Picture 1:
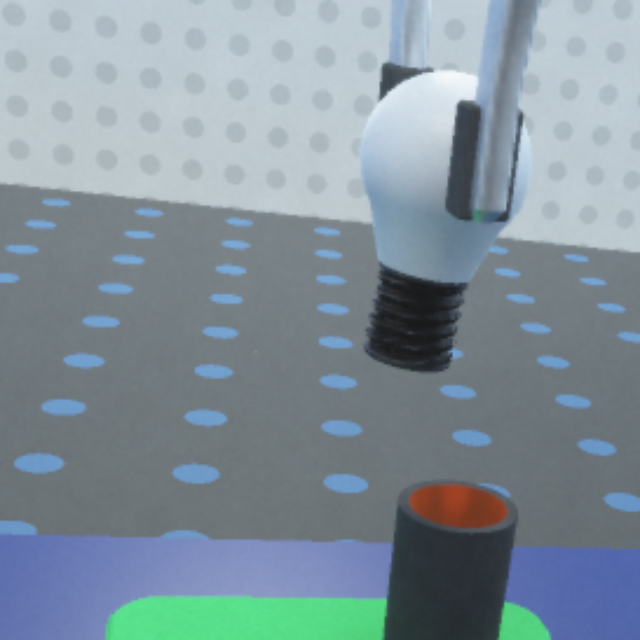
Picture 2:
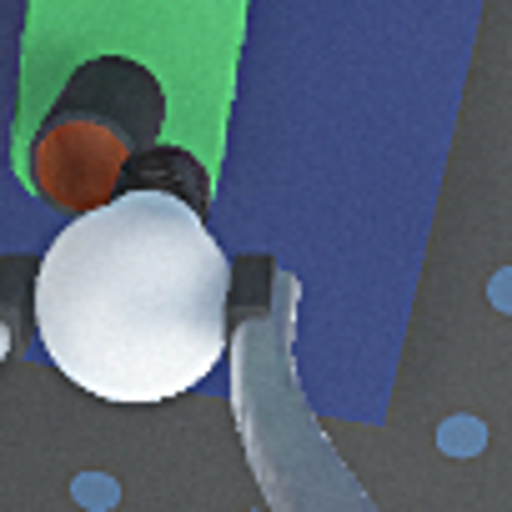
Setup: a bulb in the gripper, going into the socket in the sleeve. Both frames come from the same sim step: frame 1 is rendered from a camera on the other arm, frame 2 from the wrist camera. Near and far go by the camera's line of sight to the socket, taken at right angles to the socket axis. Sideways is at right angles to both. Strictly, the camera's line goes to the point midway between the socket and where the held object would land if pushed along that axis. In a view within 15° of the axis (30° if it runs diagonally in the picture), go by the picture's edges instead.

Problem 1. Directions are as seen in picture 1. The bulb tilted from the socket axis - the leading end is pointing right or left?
Left
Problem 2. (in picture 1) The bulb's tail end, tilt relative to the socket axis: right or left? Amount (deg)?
Right, 5°
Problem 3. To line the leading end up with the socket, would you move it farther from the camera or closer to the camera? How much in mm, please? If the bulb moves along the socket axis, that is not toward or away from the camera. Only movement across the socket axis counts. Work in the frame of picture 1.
Closer, 12 mm
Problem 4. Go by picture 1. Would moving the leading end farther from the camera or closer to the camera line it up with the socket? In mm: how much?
Closer, 12 mm
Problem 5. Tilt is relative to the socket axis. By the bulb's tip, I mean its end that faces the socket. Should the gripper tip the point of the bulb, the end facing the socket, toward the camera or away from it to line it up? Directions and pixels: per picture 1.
Away from it
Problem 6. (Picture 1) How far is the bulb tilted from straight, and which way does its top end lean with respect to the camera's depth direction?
3 degrees, top end away from the camera
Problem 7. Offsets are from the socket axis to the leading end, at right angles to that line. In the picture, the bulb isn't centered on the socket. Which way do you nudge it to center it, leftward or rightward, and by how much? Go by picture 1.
Rightward, 11 mm
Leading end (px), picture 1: x=406, y=357
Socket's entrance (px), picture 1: x=458, y=505
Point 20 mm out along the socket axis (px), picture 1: x=475, y=380
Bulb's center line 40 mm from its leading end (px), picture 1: x=462, y=87
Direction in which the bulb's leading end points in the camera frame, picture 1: [-0.23, 0.88, 0.40]
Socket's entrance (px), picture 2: x=83, y=166
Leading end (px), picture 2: x=164, y=184
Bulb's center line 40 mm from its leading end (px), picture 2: x=122, y=351
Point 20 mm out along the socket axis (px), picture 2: x=56, y=221
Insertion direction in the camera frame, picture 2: [0.01, -0.39, 0.92]
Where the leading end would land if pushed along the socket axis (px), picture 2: x=181, y=138
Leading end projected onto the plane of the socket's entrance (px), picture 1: x=394, y=464
